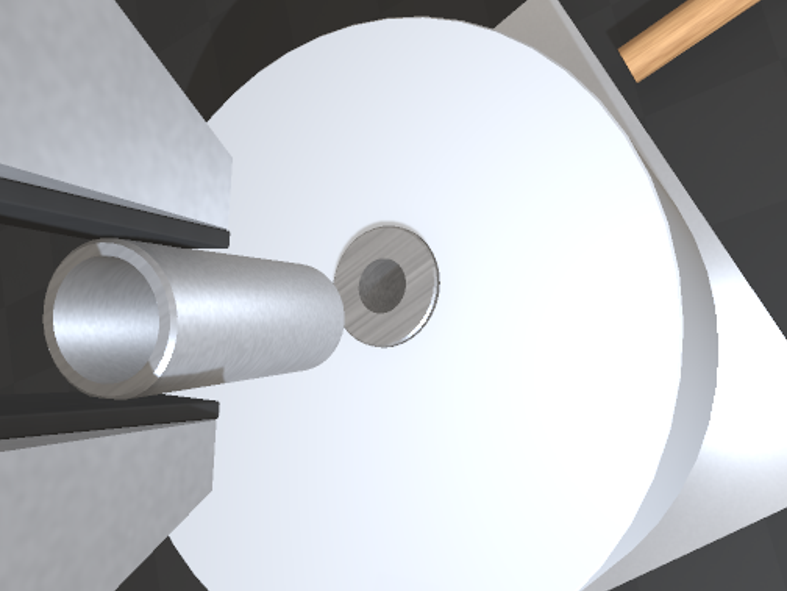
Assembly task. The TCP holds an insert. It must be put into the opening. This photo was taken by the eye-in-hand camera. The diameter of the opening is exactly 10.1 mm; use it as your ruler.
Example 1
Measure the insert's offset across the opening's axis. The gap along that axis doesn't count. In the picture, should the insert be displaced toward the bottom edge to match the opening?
No
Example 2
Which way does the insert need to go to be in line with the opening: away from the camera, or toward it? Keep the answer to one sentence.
It needs to go away from the camera.
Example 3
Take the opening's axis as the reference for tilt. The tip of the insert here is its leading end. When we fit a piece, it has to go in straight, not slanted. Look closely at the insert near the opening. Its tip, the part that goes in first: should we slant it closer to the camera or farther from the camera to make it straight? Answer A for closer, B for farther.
A
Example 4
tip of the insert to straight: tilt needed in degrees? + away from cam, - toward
-11.7°
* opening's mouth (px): [381, 285]
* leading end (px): [295, 317]
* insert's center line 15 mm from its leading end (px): [189, 318]
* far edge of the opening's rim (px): [359, 280]
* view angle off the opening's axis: 33.0 degrees
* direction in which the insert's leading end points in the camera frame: [0.29, -0.05, 0.96]
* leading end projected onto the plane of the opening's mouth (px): [531, 357]
